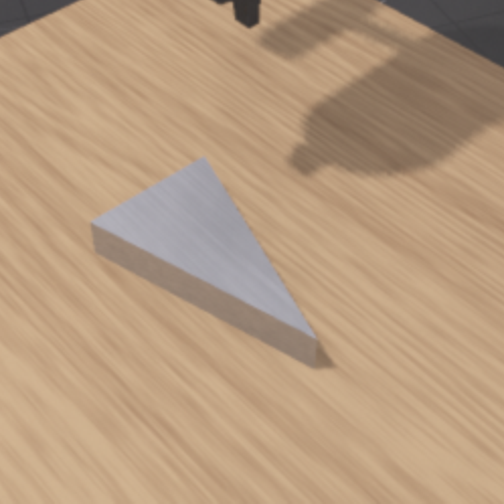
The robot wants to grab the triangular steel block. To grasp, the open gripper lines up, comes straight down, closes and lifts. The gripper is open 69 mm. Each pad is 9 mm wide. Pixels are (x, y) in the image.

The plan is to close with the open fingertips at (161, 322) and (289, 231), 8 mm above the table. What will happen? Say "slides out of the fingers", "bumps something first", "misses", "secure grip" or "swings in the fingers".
secure grip
